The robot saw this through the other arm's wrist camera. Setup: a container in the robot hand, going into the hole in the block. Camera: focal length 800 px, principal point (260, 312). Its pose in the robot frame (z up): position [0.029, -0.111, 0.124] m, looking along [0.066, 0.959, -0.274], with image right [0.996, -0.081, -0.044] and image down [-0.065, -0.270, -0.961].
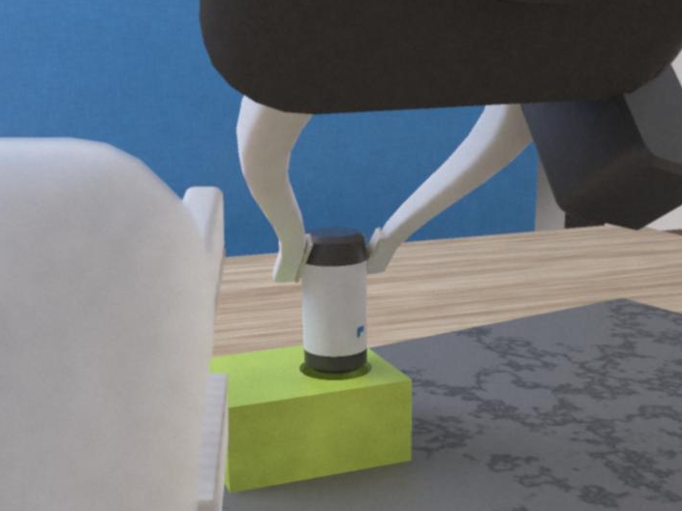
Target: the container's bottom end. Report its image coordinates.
(335, 365)
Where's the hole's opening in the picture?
(335, 367)
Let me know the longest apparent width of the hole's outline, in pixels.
67 px
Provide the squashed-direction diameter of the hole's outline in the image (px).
23 px
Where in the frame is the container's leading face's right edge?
(361, 364)
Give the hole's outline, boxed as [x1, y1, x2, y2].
[302, 356, 368, 379]
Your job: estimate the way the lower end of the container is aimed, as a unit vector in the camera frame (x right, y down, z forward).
[0.04, 0.96, 0.27]
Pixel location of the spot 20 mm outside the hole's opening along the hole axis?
(334, 311)
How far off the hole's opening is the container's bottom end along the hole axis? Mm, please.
0.8 mm
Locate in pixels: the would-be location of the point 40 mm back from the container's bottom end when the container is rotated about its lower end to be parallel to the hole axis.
(333, 251)
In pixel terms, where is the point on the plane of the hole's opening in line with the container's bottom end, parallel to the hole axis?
(335, 367)
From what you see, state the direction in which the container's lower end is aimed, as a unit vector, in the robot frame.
[0.00, 0.00, -1.00]
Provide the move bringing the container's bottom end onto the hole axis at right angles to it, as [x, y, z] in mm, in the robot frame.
[-0.1, -0.1, 0.0]
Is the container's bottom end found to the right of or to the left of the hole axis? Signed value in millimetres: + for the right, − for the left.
0.1
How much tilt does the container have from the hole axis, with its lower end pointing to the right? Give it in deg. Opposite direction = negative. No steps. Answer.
0
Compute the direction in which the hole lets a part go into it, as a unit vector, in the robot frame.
[0.00, 0.00, -1.00]
